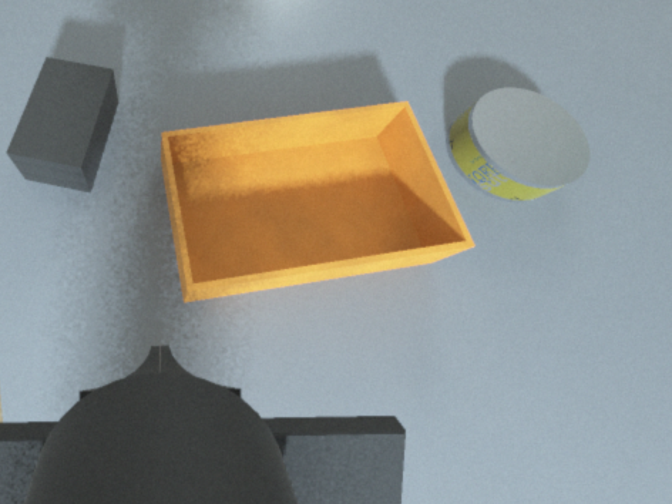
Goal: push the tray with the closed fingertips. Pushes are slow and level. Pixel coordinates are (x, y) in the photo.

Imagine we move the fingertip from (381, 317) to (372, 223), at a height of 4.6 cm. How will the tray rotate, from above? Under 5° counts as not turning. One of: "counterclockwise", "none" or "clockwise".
counterclockwise
